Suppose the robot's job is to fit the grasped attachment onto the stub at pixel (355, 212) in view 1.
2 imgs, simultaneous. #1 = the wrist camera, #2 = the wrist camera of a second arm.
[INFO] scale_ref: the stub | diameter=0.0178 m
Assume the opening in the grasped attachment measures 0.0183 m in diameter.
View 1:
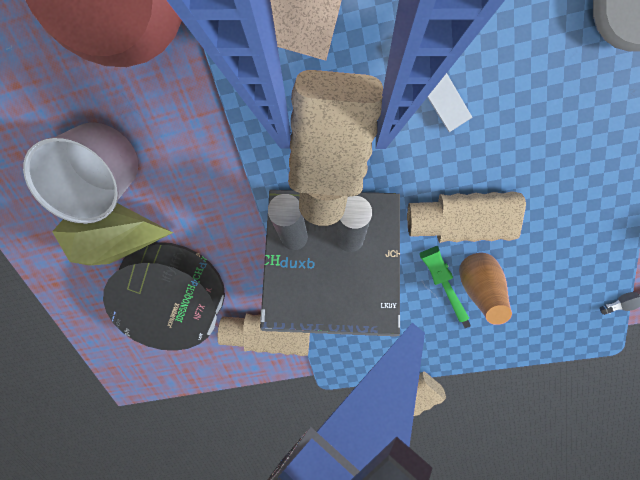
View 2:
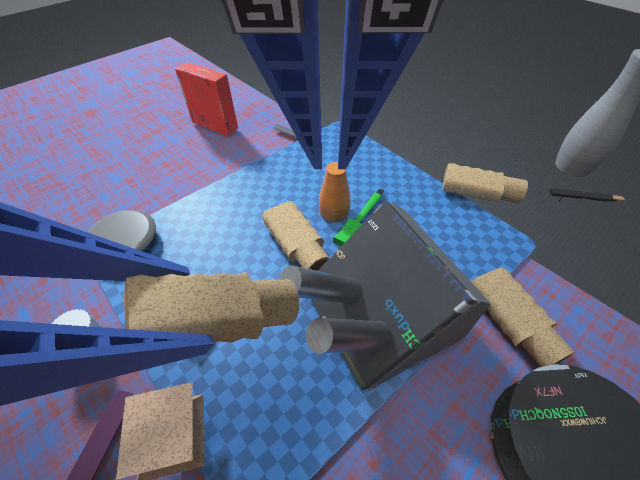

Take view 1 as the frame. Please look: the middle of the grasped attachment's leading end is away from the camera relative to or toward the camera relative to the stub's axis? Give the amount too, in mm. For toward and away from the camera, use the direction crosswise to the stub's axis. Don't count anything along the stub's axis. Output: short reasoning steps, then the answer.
View 1: leading end at (321,206), stub at (355,212)
View 2: leading end at (288,301), stub at (289,280)
Let g be the gap along the axis, d the offset away from view 1's camera, and s the offset to the right in view 1
s ≈ -17.0 mm
In view 1 it looks -0.2 mm out along the axis: 0.28 g + 0.95 d + 0.12 s = -0.2
In view 2 it looks -1.2 mm out along the axis: 0.7 g + 0.5 d + 0.52 s = -1.2
Solving: g = 12.1 mm, d = -1.6 mm
Answer: toward, 1.6 mm
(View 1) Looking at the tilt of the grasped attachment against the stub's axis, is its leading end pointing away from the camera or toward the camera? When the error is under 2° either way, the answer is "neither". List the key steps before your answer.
Leading end at (321,206)
50 mm back along its center line: (332,133)
If it were straight, that would be at (319,169)
The difference has a component of 39.1 px away from the camera
At about 2.35 px/mm, that's 39.1 / 2.35 = 16.6 mm
Its tail end leans asin(16.6 / 50) = 19° that way, so its leading end points toward the camera
Answer: toward
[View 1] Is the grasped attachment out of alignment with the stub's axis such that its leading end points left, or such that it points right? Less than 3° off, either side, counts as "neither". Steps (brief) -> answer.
Leading end at (321,206)
50 mm back along its center line: (332,133)
If it were straight, that would be at (319,169)
The difference has a component of 11.1 px right
At about 2.52 px/mm, that's 11.1 / 2.52 = 4.4 mm
Its tail end leans asin(4.4 / 50) = 5° that way, so its leading end points left
Answer: left
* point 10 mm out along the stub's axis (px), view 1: (356,206)
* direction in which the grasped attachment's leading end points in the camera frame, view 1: [-0.08, 0.53, 0.85]
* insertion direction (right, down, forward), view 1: [0.03, 0.22, 0.98]
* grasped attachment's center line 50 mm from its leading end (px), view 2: (187,309)
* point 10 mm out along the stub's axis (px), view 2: (277,278)
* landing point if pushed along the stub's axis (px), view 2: (304,303)
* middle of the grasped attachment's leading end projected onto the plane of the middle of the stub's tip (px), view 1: (322,213)
